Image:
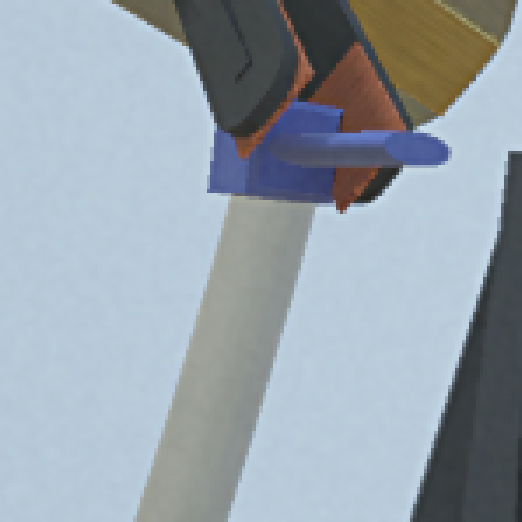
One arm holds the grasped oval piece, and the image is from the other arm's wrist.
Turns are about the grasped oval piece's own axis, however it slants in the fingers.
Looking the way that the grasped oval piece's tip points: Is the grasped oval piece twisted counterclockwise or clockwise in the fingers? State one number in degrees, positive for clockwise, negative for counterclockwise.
19.5
